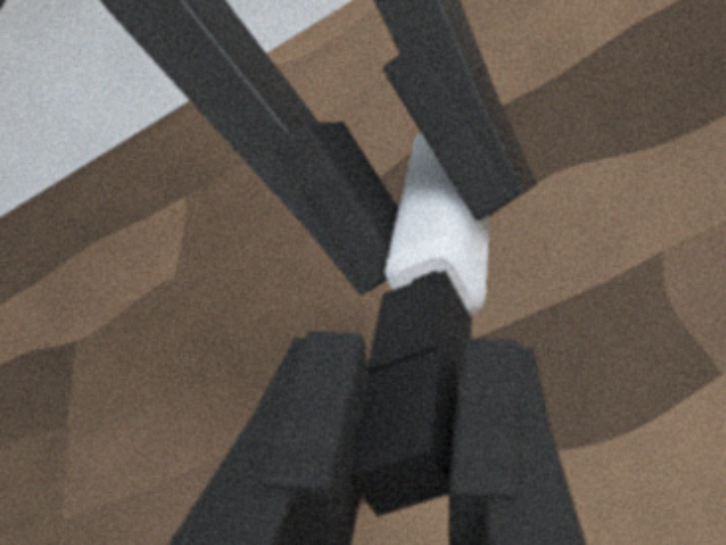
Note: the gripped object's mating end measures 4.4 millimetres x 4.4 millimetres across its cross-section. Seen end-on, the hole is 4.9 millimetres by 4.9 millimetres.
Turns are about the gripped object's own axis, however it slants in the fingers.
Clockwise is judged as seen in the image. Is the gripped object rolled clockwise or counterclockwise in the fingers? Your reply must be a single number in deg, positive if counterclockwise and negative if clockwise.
26.2
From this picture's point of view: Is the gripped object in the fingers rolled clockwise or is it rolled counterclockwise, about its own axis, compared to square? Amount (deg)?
Counterclockwise, 26.2 degrees
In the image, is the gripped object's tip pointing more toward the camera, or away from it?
Away
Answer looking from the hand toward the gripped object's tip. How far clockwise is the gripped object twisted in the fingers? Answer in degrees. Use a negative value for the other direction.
-26.2
